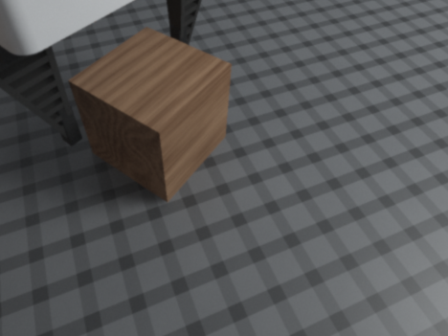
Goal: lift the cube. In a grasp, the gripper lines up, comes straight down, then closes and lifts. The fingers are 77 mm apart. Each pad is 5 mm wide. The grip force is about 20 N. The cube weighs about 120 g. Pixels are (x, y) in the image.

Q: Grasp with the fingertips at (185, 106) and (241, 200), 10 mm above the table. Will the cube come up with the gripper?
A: No
